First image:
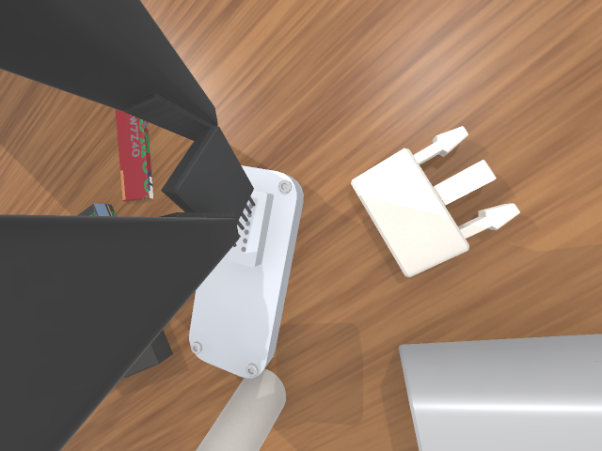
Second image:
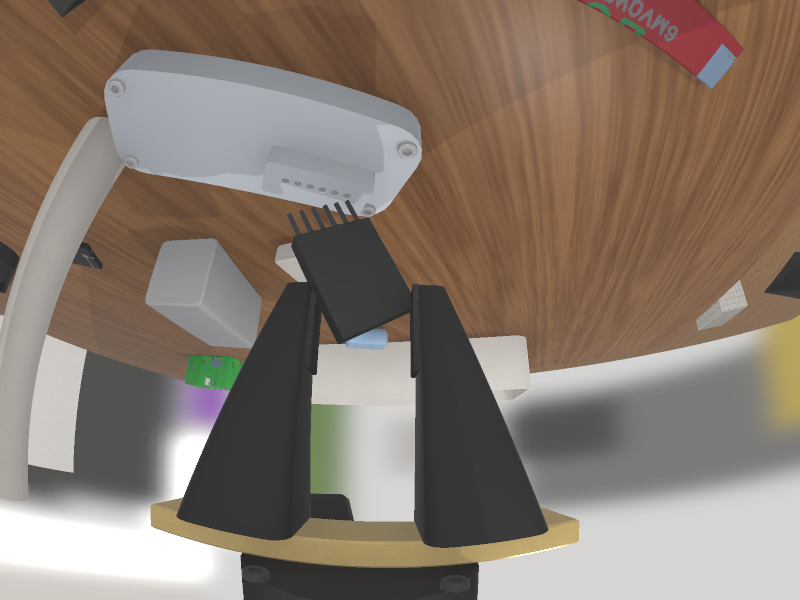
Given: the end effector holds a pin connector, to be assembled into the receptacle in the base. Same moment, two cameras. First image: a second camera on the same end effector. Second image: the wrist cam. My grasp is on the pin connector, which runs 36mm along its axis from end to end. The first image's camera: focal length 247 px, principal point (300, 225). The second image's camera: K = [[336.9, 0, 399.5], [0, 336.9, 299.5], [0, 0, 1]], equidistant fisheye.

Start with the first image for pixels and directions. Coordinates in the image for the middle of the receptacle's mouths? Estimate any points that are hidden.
(246, 227)

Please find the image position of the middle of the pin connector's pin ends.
(244, 224)

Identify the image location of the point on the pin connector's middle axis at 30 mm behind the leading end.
(202, 170)

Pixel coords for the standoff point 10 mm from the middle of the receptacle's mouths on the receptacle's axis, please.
(233, 229)

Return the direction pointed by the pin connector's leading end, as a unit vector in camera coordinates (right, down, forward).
[0.17, 0.47, 0.86]

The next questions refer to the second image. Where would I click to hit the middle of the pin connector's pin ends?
(319, 207)

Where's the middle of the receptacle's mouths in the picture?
(316, 188)

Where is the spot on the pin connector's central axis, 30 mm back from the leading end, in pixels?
(369, 304)

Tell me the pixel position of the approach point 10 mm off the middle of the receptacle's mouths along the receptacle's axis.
(310, 217)

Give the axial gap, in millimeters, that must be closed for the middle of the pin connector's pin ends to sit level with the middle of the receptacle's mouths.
5 mm

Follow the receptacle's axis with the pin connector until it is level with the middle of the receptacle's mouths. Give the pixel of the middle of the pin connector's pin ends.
(321, 193)

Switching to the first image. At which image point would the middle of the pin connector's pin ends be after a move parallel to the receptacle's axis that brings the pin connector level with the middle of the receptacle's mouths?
(251, 223)

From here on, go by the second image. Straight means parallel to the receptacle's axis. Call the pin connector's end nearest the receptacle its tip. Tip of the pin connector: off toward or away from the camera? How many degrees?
Toward, 2°

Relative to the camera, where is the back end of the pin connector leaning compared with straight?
Away from the camera

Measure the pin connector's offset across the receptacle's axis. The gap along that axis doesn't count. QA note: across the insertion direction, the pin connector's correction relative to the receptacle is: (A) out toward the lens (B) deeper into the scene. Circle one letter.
A

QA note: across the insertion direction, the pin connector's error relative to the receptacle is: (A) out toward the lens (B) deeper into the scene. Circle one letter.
B

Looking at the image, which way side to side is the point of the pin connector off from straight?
Left

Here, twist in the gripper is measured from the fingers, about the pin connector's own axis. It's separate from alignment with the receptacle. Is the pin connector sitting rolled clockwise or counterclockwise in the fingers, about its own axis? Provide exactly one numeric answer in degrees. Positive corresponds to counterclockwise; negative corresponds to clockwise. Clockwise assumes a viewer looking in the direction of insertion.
-25
